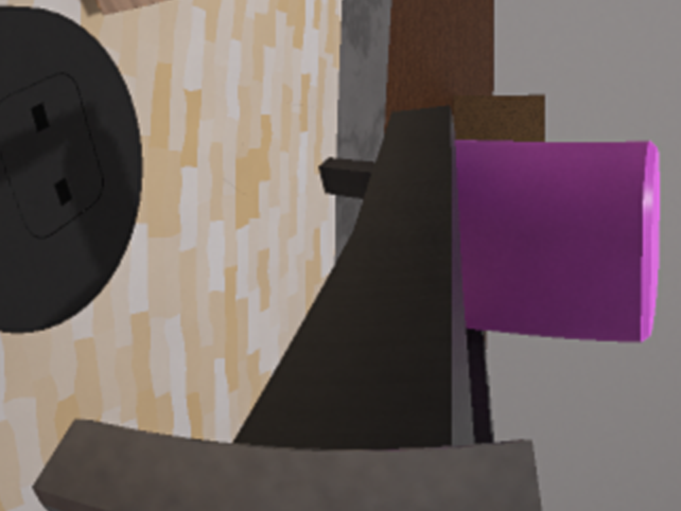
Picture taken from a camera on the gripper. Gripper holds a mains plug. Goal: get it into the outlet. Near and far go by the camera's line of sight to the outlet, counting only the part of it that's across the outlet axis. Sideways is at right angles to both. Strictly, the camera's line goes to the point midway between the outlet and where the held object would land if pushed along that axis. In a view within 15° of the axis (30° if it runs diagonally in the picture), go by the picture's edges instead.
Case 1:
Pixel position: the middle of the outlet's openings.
(51, 155)
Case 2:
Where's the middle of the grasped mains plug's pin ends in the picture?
(336, 220)
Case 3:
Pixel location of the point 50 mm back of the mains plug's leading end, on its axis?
(585, 245)
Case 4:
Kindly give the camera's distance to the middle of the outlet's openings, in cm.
17.7 cm
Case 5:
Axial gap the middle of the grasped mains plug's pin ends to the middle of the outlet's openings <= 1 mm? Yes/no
no
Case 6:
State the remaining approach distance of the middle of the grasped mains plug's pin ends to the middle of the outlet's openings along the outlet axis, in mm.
82.0 mm
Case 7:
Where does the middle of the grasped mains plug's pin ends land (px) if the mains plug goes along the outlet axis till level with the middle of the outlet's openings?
(61, 168)
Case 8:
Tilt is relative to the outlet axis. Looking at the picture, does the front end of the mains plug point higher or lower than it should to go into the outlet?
higher
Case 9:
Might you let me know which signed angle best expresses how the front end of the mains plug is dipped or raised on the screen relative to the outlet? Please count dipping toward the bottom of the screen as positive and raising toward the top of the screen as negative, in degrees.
-2.6°
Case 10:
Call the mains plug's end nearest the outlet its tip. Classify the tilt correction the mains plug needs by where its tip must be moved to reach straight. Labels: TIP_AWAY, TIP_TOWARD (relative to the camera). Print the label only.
TIP_TOWARD
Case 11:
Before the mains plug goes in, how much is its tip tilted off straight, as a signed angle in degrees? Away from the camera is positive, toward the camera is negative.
+8.0°
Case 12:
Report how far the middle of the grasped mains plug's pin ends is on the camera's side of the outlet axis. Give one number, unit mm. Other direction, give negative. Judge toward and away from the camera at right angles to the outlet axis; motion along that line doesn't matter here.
-4.4
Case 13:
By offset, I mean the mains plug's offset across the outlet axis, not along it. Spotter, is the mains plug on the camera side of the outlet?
No
